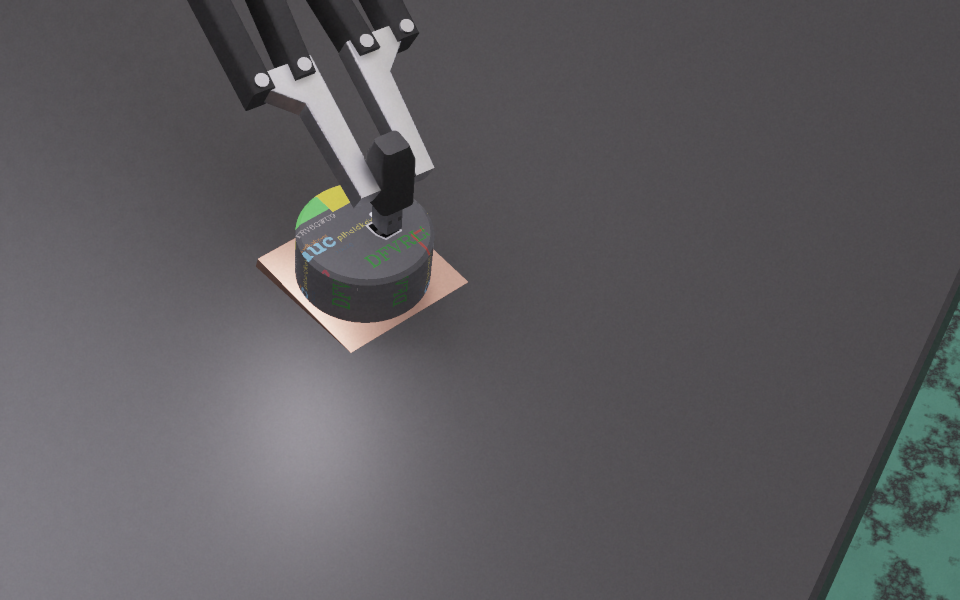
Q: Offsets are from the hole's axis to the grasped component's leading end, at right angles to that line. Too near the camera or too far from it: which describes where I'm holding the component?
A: Too near the camera.
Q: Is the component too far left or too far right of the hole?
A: right
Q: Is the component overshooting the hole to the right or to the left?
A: right
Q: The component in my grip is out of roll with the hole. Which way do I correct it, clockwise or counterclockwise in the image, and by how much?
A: Counterclockwise, by 7.0°.
